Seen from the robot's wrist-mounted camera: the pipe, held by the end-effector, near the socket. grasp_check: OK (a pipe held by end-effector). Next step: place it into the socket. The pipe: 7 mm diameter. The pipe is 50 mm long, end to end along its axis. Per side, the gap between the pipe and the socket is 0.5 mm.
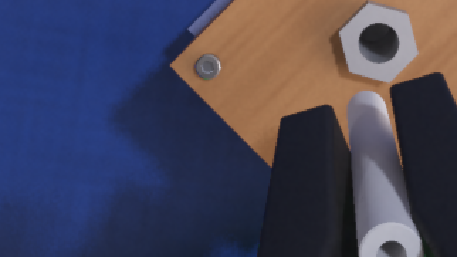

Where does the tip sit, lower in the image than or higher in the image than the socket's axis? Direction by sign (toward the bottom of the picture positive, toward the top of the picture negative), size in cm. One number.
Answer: 0.91
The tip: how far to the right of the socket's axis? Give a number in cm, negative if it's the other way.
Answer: -0.31
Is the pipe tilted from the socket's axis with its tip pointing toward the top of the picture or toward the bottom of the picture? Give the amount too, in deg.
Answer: 0°
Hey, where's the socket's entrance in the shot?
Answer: (378, 43)
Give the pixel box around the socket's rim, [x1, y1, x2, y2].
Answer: [358, 22, 399, 63]
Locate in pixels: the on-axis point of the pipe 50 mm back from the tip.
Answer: (391, 255)
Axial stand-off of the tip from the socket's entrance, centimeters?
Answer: Hard to tell from nearly end-on: probably 0.70 to 2.20 cm. A side view would settle it.
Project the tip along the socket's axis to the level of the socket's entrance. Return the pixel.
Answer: (362, 90)
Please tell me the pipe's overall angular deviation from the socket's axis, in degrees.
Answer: 0°
